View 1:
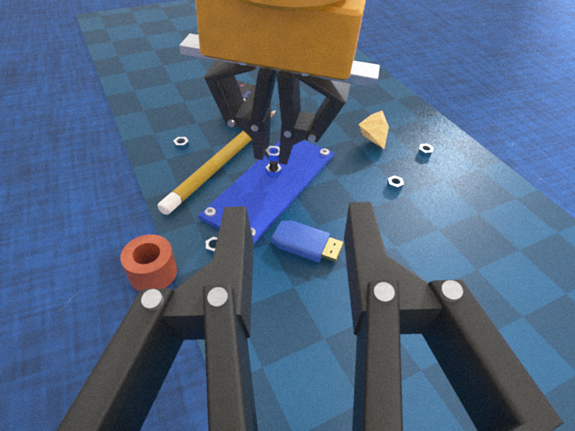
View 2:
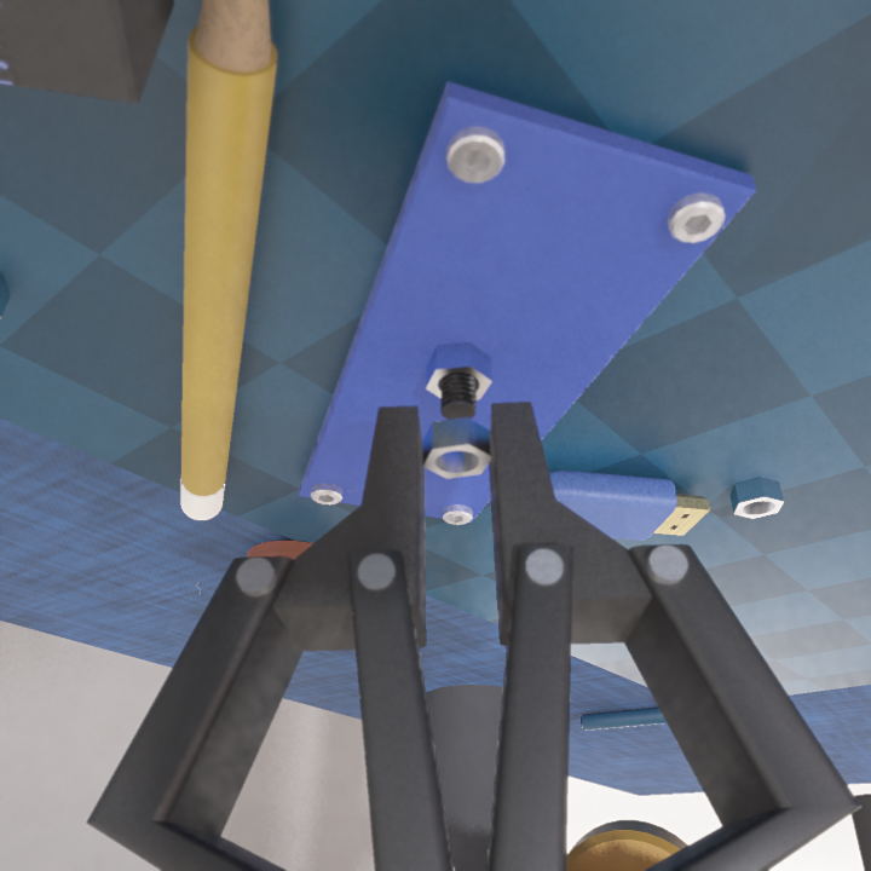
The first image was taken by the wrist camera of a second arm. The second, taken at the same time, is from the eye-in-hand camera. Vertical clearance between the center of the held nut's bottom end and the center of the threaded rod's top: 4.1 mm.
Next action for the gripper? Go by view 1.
It's lined up and straight, so push it straight on.

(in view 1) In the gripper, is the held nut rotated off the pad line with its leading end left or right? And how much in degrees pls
Hard to tell from this view: somewhere between 9.0 degrees left and 23.0 degrees right. I'd look again from closer, or from another side.

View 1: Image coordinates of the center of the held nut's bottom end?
[273, 156]

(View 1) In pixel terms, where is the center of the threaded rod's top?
[273, 161]

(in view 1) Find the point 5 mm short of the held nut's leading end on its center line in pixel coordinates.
[273, 150]

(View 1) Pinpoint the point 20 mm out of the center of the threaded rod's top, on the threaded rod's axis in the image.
[274, 137]

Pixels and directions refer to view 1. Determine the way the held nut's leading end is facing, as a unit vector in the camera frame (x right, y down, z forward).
[-0.07, 0.67, 0.74]

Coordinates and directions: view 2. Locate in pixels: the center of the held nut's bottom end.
[456, 434]

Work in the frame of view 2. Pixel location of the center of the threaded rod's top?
[458, 412]

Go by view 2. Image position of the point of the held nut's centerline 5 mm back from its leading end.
[457, 461]

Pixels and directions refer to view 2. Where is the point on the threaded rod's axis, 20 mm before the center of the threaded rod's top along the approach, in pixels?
[458, 526]

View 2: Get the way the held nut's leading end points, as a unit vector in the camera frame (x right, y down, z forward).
[-0.01, -0.85, 0.53]

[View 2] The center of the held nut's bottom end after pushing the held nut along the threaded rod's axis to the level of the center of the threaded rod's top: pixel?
[456, 412]

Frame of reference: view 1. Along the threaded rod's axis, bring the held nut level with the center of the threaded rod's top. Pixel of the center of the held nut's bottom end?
[273, 161]
